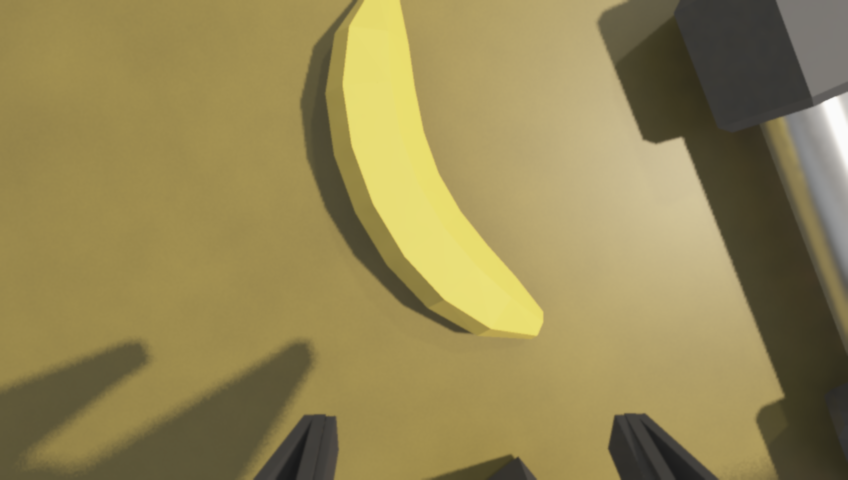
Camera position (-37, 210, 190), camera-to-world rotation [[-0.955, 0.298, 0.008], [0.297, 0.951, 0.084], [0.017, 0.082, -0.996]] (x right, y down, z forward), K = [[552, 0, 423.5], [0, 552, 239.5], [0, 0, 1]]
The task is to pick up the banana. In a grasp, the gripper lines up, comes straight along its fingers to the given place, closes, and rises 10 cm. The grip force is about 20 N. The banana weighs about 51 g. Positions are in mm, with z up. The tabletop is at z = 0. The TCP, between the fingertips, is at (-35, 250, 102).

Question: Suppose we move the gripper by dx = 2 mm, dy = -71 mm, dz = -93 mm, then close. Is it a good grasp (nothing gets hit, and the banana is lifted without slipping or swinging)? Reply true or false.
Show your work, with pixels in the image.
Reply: Open fingertips: (302, 105) and (441, 105)
Their height above the table: 8 mm
Way in: clear.
The fingers overlap it by 19 mm from their tips.
Width at the pads: 29 mm
Once gripped, the pads press on it about 10° from head-on.
Weight: about 51 g
Center of mass: (412, 186)
The pads can hold that.
Answer: true

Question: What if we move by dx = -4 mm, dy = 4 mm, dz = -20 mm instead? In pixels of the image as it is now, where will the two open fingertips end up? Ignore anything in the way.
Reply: (377, 403) and (599, 402)

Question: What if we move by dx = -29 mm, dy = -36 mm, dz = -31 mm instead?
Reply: (436, 175) and (645, 176)
